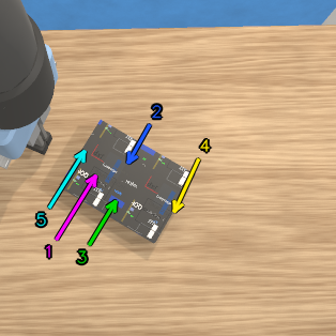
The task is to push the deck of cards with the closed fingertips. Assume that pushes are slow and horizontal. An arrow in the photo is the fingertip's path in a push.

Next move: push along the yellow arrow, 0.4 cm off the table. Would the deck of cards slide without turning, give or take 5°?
No.
